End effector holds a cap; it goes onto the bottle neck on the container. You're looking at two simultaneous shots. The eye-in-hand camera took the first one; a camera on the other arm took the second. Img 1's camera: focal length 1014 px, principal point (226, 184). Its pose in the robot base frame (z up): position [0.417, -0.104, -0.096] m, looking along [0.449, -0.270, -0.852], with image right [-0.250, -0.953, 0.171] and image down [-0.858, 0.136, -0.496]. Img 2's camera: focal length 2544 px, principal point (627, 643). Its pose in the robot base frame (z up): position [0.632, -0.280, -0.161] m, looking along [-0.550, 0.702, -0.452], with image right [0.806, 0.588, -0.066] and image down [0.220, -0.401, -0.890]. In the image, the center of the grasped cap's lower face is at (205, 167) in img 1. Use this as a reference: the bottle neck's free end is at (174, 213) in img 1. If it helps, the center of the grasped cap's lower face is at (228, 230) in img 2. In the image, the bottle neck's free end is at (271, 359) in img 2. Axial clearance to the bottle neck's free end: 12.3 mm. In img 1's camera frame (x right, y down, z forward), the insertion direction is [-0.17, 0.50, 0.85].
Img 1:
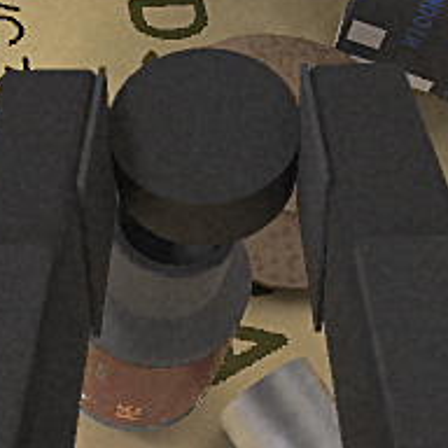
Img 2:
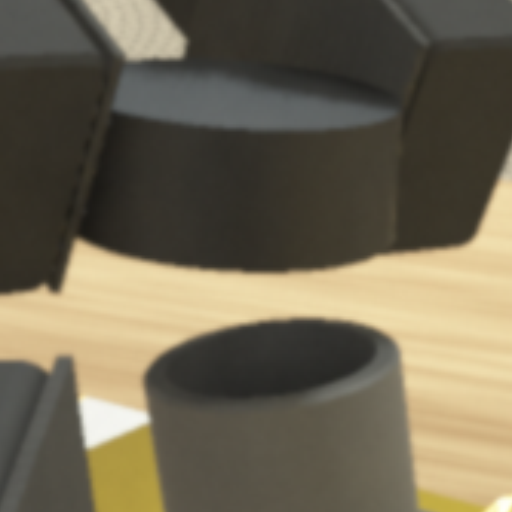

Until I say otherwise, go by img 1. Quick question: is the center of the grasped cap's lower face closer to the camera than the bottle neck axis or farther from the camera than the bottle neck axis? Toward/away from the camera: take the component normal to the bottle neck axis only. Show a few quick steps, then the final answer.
Img 1: bottom at (205, 167), bottle neck at (174, 213)
Img 2: bottom at (228, 230), bottle neck at (271, 359)
Let g be the gap along the axis, d the offset away from img 1's camera, and s the offset to the right in img 1
s ≈ 2.7 mm
In img 1 it looks 7.6 mm out along the axis: 0.49 g + 0.87 d - 0.02 s = 7.6
In img 2 it looks 10.7 mm out along the axis: 0.94 g - 0.32 d - 0.1 s = 10.7
Solving: g = 12.3 mm, d = 1.9 mm
=> Farther
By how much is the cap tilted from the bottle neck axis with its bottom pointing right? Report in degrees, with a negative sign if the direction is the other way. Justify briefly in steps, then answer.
Bottom at (205, 167)
10 mm back along its center line: (204, 127)
If it were straight, that would be at (216, 130)
The difference has a component of 13.0 px left
At about 7.27 px/mm, that's 13.0 / 7.27 = 1.8 mm
Its upper end leans asin(1.8 / 10) = 10° that way, so its bottom points right
=> 10
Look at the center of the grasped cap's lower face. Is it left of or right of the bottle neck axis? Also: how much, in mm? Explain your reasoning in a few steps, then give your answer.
Bottom at (205, 167), bottle neck at (174, 213)
Gap along the axis ≈ 12.3 mm
Pushed straight on, it lands at (193, 208)
Its miss has a component of 17.2 px right
Scale that way ≈ 6.42 px/mm
Offset = 17.2 / 6.42 = 2.7 mm
=> Right, 2.7 mm
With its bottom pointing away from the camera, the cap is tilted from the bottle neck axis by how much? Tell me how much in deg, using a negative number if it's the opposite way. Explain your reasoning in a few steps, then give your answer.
Bottom at (205, 167)
10 mm back along its center line: (204, 127)
If it were straight, that would be at (216, 130)
The difference has a component of 0.7 px farther from the camera
At about 6.01 px/mm, that's 0.7 / 6.01 = 0.1 mm
Its upper end leans asin(0.1 / 10) = 1° that way, so its bottom points closer to the camera
=> -1
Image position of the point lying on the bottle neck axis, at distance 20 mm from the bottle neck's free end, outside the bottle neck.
(192, 145)
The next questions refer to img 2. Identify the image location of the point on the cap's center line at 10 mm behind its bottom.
(233, 107)
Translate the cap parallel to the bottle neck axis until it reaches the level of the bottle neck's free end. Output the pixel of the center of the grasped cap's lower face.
(248, 372)
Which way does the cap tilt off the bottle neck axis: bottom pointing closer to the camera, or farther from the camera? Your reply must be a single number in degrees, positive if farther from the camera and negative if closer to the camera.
-2
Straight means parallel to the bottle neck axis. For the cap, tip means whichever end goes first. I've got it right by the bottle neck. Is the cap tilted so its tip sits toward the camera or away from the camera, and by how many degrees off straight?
Tip toward the camera, 2°
